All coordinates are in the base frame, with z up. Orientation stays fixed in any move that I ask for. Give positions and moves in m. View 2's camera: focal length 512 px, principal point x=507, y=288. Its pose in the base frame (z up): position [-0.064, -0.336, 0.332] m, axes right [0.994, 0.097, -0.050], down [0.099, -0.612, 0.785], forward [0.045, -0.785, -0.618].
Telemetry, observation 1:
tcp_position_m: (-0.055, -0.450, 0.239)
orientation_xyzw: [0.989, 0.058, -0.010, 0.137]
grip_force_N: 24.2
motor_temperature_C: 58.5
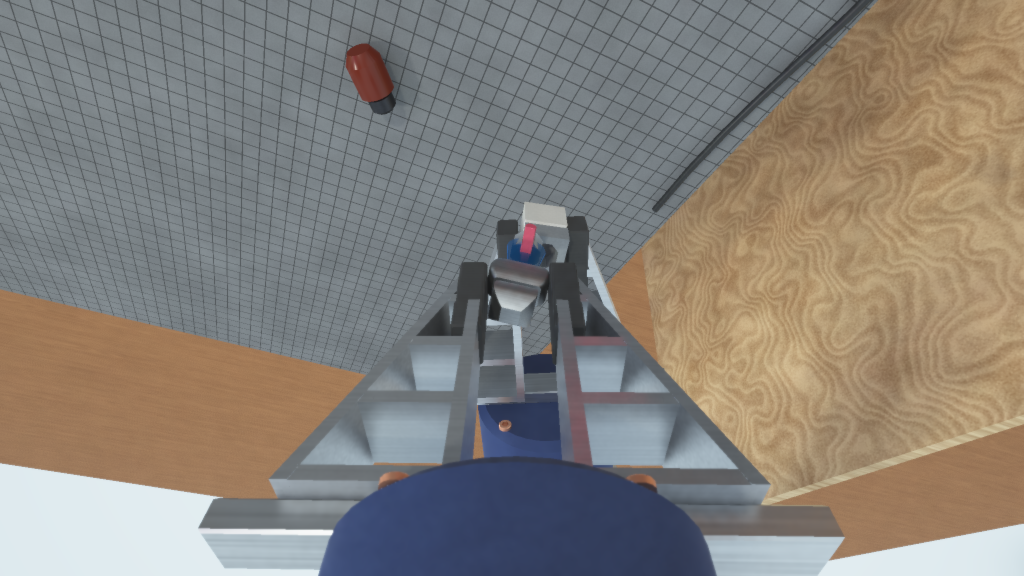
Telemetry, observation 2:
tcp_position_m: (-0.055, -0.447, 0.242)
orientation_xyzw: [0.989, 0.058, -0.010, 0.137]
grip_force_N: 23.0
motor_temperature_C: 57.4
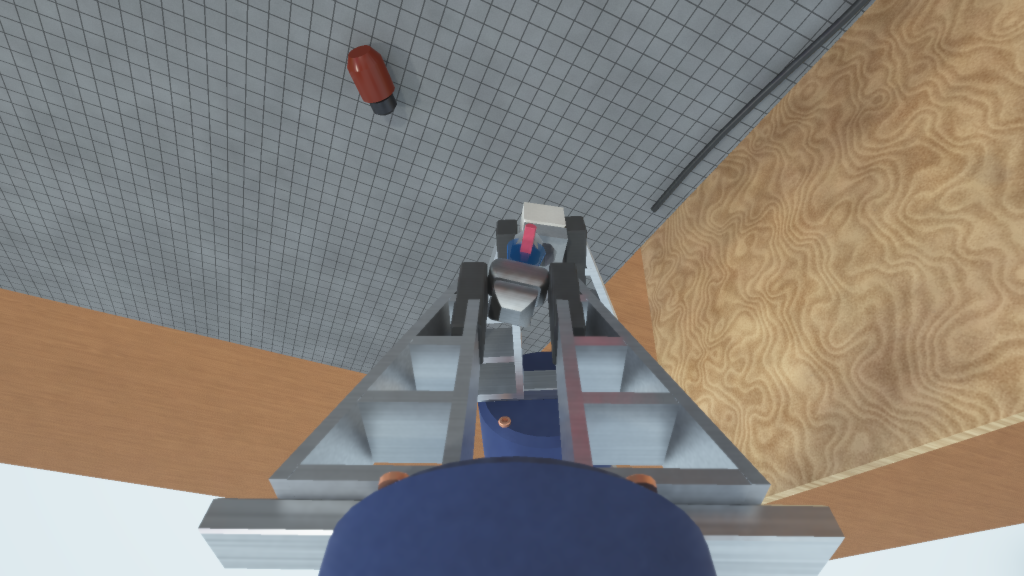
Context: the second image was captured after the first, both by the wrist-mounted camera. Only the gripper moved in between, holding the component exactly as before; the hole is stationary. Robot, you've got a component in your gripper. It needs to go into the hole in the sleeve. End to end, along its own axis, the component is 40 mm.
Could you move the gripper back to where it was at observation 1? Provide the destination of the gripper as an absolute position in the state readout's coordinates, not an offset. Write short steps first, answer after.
Now at (-0.055, -0.447, 0.242)
Move by (0.000, -0.003, -0.003)
x: -0.055 + 0.000 = -0.055
y: -0.447 - 0.003 = -0.450
z: 0.242 - 0.003 = 0.239
Final answer: (-0.055, -0.450, 0.239)
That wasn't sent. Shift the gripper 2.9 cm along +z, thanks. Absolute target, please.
(-0.055, -0.447, 0.271)
